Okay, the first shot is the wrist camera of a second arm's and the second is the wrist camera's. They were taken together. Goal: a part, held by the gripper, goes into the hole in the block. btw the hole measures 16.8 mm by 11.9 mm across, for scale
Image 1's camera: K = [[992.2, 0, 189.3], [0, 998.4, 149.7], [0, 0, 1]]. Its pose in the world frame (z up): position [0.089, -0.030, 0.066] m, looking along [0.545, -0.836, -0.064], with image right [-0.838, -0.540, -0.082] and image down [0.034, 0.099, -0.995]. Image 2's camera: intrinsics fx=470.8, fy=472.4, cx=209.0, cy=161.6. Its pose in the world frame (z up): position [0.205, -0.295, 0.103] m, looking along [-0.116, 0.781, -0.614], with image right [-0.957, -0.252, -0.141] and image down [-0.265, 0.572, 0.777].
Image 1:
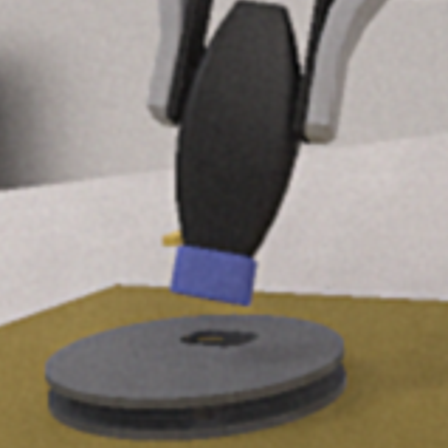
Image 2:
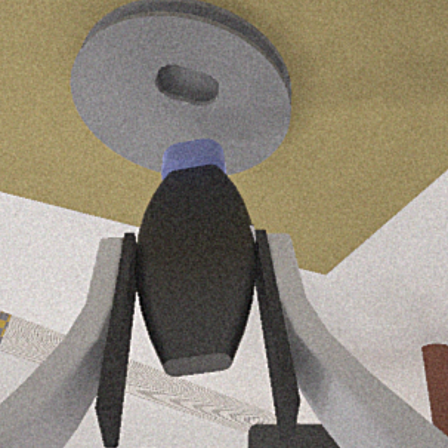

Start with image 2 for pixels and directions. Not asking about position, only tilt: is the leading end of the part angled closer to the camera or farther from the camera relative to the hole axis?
Farther

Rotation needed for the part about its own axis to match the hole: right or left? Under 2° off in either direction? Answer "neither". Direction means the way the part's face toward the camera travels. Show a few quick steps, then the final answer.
Across its leading end, its midline runs from (165,162) to (222,153)
Matched to the hole, that would run from (165,151) to (221,163)
So it's rolled about 26° left
Answer: Right

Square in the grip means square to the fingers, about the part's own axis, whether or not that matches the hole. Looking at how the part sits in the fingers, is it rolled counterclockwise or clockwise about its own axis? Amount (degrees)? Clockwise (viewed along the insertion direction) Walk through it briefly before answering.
Across its leading end, its midline runs from (165,162) to (222,153)
Square in the fingers, that would run from (165,158) to (222,157)
So it's rolled about 10° counterclockwise
Answer: Counterclockwise, 10°

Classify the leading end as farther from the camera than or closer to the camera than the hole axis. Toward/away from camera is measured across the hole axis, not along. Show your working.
Image 2: leading end at (193,157), hole at (187,86)
Image 1: leading end at (209,298), hole at (219,337)
Let g be the gap along the axis, d the offset away from image 2's camera, and s the offset to the right in image 2
s ≈ 6.0 mm
In image 2 it looks 18.1 mm out along the axis: 0.69 g + 0.72 d - 0.02 s = 18.1
In image 1 it looks 7.7 mm out along the axis: 0.97 g - 0.22 d - 0.12 s = 7.7
Solving: g = 11.8 mm, d = 14.0 mm
Answer: Farther

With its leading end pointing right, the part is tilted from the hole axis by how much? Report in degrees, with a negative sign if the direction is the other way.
-6

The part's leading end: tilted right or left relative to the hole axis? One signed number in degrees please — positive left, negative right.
6

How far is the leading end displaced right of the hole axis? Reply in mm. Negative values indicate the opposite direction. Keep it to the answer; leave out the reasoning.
6.0

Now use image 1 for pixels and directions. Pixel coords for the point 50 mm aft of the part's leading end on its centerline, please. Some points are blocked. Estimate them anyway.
(252,59)

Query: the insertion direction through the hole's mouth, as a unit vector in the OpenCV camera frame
[0.08, 0.99, 0.06]

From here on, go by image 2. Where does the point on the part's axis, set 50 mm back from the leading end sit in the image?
(196,305)

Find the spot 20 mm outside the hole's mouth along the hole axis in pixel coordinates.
(172,143)

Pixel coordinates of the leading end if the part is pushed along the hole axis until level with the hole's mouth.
(200,126)

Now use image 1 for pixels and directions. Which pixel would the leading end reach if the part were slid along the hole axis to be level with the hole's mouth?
(214,357)

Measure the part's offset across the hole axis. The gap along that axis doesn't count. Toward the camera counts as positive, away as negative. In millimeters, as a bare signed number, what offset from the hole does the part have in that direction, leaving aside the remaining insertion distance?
15.1

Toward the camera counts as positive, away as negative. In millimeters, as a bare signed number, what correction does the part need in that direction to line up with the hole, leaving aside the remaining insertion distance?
-15.1
